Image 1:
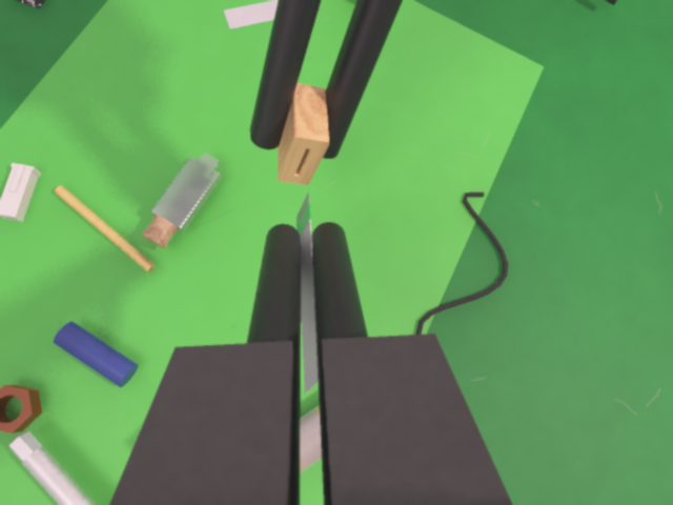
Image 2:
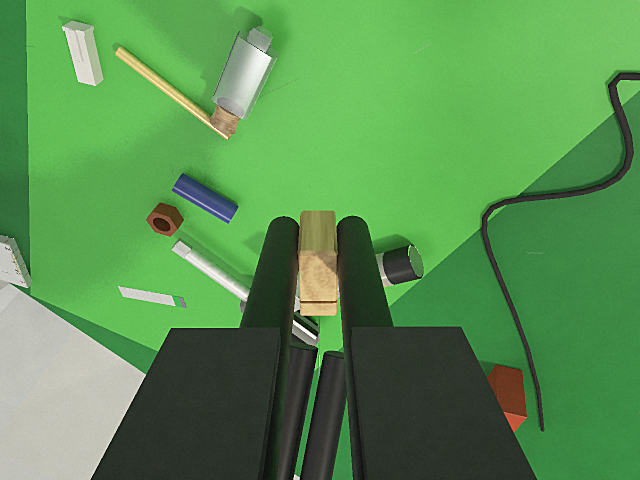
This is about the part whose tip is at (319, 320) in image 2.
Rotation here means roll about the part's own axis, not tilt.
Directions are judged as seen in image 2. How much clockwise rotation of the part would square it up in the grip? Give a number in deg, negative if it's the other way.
+18
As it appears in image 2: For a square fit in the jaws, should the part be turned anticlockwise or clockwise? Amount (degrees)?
Clockwise, 18 deg
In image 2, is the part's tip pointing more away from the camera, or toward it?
Toward
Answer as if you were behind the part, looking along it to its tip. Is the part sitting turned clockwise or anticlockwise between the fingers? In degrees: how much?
Clockwise, 18 deg
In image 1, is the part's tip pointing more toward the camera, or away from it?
Away
